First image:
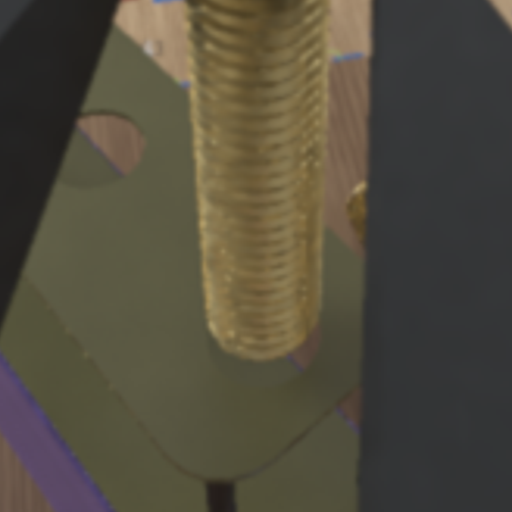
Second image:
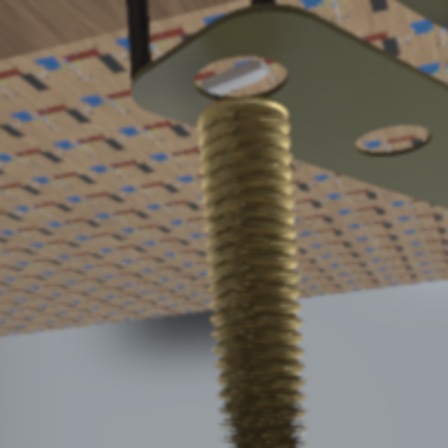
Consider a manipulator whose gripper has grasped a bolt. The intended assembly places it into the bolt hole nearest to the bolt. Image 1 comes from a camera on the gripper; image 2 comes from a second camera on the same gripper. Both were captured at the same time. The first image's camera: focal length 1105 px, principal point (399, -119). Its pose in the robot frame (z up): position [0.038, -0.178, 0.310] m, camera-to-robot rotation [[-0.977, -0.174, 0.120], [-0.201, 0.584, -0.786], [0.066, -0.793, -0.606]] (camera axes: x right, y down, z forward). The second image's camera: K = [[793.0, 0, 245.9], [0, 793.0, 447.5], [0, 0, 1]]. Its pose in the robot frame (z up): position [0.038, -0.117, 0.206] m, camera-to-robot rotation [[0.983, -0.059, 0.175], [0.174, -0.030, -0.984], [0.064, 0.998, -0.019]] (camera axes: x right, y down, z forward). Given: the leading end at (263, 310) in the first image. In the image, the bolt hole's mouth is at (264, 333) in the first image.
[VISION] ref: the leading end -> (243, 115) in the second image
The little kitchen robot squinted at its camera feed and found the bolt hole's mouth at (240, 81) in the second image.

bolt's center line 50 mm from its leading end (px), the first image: (259, 121)
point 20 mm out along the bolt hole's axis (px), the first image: (263, 268)
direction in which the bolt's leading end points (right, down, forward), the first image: [-0.06, 0.79, 0.61]
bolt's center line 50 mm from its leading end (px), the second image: (258, 347)
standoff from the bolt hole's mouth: 0.0074 m
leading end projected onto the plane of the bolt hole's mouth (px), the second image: (241, 81)
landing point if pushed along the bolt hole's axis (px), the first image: (263, 333)
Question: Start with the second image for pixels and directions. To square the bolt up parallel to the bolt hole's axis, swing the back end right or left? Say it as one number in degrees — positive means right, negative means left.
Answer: 0
